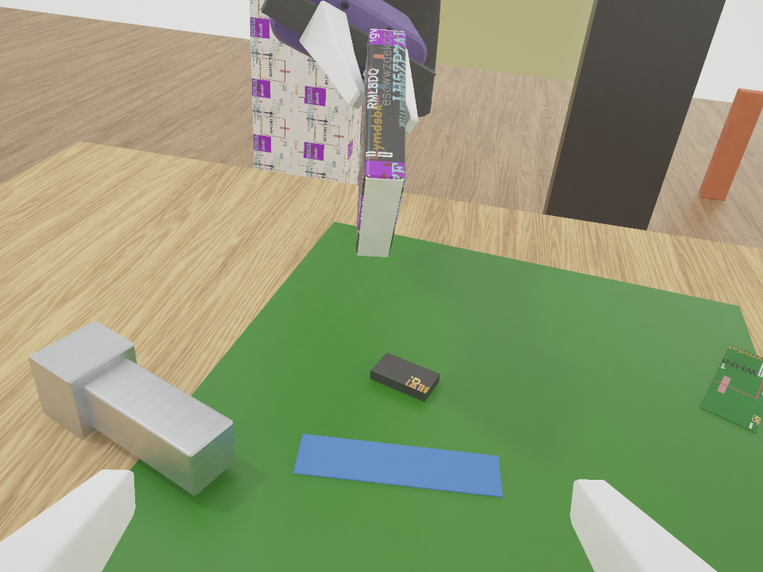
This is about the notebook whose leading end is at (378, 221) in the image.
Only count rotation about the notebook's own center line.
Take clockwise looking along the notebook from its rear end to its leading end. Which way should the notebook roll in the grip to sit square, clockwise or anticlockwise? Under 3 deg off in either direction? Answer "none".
Anticlockwise
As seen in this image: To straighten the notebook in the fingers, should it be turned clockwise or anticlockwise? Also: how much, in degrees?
Clockwise, 31 deg
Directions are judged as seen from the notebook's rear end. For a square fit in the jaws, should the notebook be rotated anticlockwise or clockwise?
Anticlockwise
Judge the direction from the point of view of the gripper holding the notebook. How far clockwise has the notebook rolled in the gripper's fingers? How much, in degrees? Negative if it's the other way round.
31
